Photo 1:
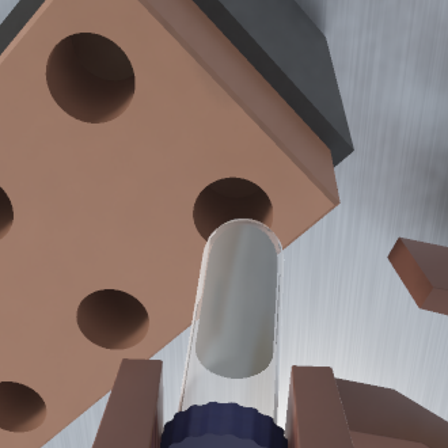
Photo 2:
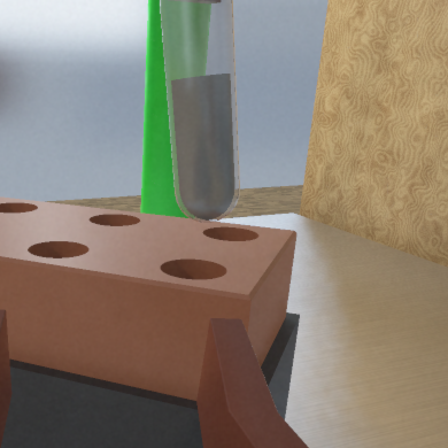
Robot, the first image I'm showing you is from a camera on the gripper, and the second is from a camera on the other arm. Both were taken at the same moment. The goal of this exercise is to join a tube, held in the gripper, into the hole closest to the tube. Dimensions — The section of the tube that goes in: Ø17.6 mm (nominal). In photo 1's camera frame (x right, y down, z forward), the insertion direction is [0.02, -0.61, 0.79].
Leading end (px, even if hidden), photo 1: [245, 236]
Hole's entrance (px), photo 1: [233, 215]
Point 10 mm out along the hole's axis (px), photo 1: [232, 235]
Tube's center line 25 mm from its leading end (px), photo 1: [238, 309]
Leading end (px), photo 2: [209, 221]
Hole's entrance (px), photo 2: [193, 268]
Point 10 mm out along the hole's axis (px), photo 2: [195, 235]
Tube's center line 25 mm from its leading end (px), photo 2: [203, 127]
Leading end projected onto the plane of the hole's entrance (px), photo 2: [205, 271]
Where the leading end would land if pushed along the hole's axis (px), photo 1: [246, 207]
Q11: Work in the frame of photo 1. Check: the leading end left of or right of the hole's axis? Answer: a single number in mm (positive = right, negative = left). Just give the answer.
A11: +3.1
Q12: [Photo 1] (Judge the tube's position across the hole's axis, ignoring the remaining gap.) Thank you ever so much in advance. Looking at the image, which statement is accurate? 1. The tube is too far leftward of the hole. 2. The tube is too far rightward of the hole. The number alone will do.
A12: 2
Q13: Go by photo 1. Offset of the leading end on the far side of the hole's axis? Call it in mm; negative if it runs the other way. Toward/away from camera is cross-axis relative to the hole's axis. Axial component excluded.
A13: -2.1
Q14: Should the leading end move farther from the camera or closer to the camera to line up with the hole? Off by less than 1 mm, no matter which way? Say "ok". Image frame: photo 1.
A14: Farther
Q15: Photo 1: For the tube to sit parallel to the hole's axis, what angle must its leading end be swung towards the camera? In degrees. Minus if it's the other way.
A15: -7
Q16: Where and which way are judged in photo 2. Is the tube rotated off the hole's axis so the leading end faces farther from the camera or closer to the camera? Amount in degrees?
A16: 1 degree farther
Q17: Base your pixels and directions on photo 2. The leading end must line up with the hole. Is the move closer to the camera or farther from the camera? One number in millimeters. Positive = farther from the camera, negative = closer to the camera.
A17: +1.7
